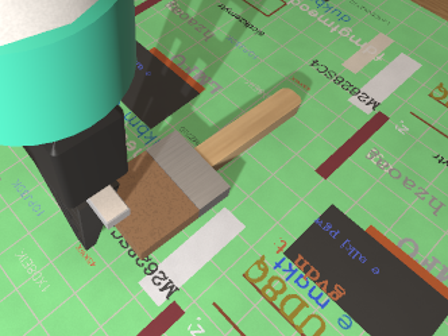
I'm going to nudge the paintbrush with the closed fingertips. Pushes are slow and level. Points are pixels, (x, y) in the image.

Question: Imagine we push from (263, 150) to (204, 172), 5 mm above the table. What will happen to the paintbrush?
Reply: It slides along with almost no turn.
